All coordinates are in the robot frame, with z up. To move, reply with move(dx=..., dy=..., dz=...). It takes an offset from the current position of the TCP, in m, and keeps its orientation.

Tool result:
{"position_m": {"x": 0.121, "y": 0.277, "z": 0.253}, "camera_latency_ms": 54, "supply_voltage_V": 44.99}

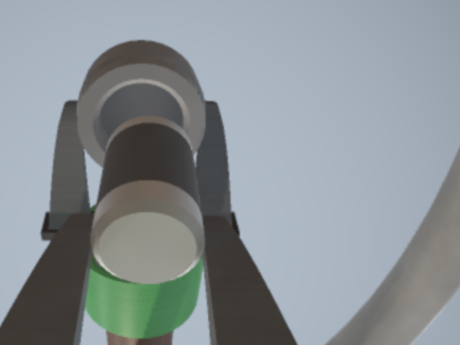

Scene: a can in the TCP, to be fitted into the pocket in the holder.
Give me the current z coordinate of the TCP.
0.253 m
